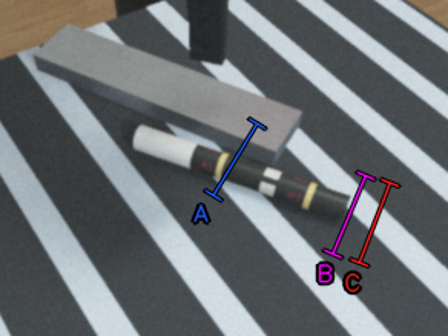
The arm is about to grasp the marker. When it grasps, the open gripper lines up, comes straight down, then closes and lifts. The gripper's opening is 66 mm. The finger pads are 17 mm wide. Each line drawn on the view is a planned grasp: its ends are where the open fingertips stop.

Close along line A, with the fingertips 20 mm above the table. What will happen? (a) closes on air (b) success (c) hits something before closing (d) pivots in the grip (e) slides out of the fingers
a
